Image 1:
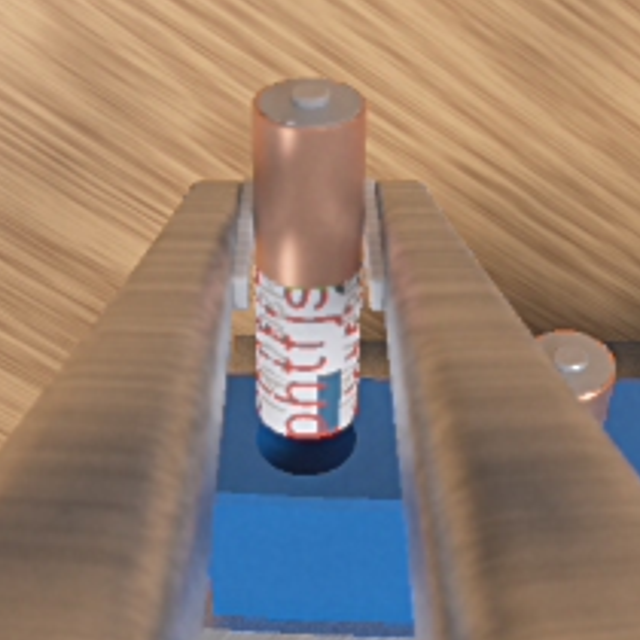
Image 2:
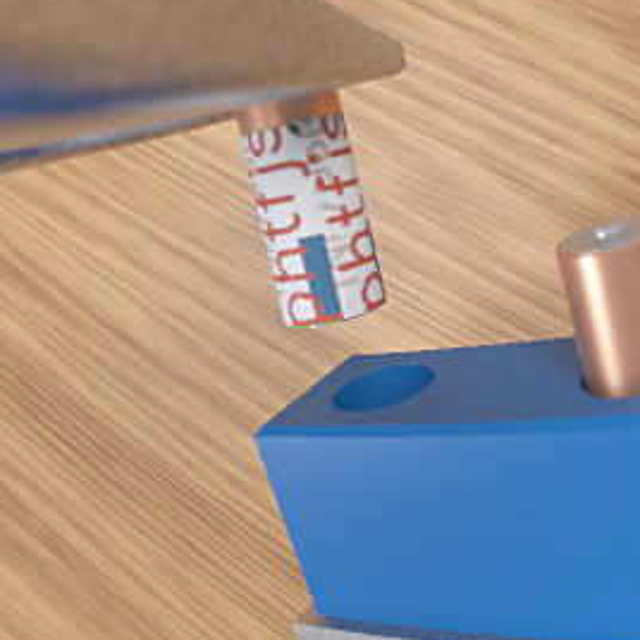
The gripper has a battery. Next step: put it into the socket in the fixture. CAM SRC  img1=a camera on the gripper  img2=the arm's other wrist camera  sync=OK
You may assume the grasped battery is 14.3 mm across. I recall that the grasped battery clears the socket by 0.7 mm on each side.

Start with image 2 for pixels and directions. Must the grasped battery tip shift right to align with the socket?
Yes
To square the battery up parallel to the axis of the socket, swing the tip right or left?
Right
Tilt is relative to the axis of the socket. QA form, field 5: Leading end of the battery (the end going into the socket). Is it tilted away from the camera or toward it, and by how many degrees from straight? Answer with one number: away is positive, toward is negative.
-5°
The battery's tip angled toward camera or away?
toward
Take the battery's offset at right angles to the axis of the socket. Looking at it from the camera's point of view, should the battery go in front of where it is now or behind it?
behind
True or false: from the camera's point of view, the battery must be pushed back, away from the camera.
True
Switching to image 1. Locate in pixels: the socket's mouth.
(306, 437)
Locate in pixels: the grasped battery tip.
(307, 406)
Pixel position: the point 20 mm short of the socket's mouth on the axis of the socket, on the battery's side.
(306, 349)
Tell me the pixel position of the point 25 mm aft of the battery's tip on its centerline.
(308, 267)
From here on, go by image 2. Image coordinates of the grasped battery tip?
(336, 313)
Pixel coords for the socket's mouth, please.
(382, 387)
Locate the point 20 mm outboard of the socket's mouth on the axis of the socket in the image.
(345, 261)
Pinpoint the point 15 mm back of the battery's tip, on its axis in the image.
(311, 208)
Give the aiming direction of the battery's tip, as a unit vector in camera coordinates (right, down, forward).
[0.23, 0.97, -0.02]
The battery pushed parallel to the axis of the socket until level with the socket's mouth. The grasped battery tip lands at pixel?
(364, 406)
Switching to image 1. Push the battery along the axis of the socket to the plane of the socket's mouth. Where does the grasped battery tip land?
(306, 466)
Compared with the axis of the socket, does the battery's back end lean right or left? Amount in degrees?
0°
